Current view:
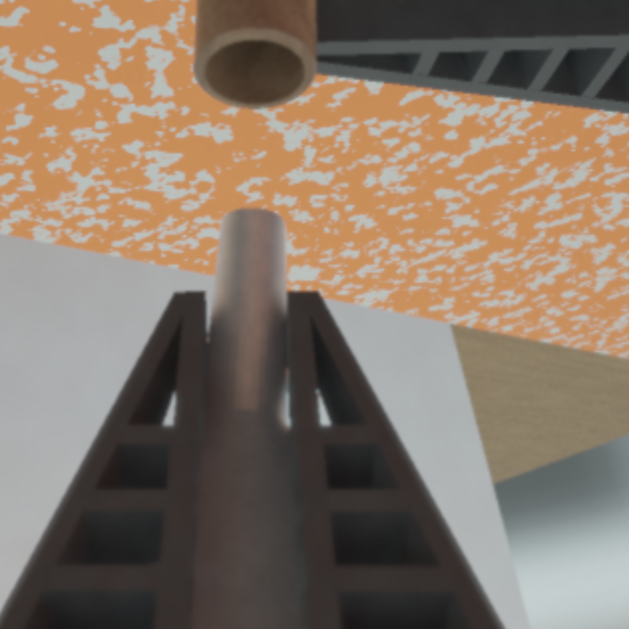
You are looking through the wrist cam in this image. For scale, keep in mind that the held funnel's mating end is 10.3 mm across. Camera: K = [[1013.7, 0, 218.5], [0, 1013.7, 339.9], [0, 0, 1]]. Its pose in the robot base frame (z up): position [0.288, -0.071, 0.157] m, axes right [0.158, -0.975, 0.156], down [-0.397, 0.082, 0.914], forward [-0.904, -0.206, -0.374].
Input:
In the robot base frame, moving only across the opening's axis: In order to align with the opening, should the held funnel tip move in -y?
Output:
No
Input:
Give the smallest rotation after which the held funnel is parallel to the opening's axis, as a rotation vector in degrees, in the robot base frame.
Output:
[2, 0, 0]
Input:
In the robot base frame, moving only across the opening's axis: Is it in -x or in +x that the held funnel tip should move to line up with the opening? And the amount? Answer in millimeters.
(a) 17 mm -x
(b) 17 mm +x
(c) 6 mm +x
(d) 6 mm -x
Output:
b
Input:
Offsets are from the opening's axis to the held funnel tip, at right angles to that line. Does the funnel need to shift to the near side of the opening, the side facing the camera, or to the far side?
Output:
near
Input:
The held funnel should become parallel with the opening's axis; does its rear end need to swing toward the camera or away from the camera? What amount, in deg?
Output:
0°
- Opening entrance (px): (254, 73)
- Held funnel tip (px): (253, 224)
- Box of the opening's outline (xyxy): [204, 39, 305, 104]
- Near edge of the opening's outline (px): (255, 39)
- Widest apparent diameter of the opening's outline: 101 px
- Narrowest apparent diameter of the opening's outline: 65 px
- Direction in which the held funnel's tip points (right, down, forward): [0.06, -0.91, 0.41]
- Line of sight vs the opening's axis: 51°
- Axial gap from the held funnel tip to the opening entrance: 9 mm
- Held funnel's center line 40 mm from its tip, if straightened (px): (249, 539)
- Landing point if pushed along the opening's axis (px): (254, 161)
